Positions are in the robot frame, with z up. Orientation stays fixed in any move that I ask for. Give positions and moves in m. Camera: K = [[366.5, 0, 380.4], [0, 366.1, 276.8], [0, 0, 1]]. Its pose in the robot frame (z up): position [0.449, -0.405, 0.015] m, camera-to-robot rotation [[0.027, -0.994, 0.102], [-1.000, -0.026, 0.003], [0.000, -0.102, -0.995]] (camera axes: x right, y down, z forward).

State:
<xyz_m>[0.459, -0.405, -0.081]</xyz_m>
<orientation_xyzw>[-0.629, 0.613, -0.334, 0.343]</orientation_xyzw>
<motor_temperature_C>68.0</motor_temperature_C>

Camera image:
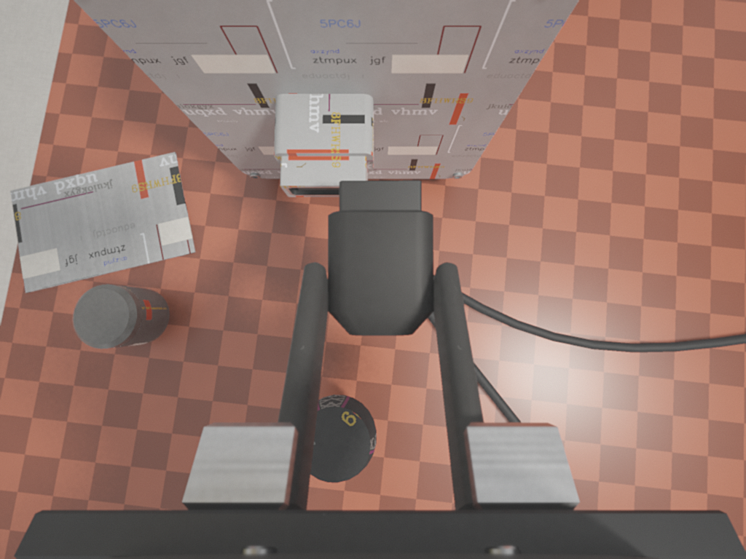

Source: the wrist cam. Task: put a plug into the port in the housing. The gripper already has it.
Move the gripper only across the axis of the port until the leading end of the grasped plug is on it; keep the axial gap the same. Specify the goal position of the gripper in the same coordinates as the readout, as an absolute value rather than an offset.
[0.459, -0.388, -0.098]
